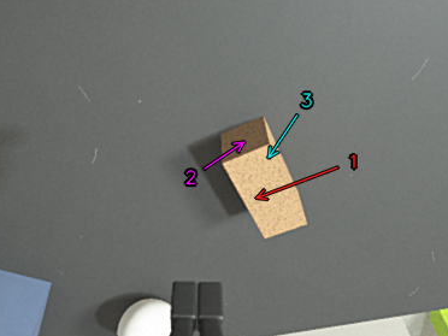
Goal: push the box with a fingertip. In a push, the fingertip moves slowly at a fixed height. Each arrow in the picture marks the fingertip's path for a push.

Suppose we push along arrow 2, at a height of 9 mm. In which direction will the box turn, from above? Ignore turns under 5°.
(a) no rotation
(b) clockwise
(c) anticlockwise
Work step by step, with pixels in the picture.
The push goes from [204, 168] to [243, 142].
In the picture, it goes mostly right.
The center of mass is at [264, 179]. Projected to the push's height, it's at [262, 170].
The push's line passes above the center of mass.
Pushing right, above the center of mass, turns it clockwise.
Answer: b
